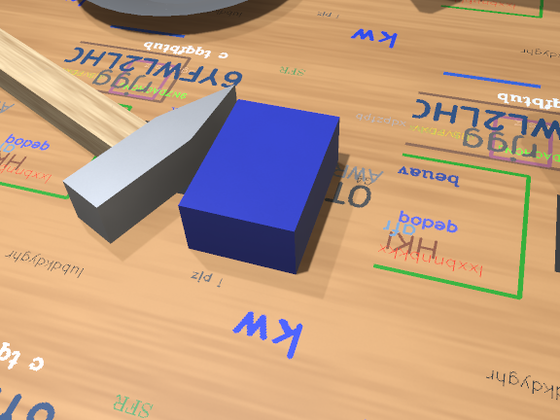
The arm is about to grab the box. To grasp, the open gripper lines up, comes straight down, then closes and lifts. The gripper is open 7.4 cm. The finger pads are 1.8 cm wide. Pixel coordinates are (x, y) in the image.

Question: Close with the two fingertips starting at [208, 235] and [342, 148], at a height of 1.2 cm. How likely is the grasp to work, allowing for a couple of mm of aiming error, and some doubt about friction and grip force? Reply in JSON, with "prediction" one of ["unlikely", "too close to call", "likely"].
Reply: {"prediction": "unlikely"}
